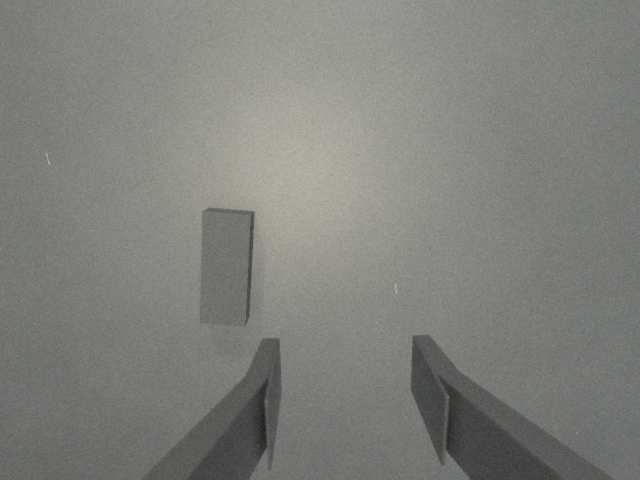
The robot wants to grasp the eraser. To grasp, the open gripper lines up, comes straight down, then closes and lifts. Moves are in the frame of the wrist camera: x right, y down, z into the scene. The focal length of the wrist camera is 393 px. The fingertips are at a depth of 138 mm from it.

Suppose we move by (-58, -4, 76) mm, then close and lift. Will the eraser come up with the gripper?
Yes

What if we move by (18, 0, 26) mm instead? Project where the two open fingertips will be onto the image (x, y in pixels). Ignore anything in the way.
(329, 345) and (439, 343)

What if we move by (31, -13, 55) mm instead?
(355, 302) and (448, 300)

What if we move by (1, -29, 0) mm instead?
(282, 284) and (413, 281)

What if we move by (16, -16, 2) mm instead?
(325, 318) and (454, 315)

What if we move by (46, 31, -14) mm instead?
(422, 476) and (566, 473)

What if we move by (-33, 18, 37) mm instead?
(214, 379) and (317, 376)

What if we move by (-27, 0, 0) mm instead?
(204, 365) and (335, 362)

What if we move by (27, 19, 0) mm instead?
(356, 419) and (486, 416)
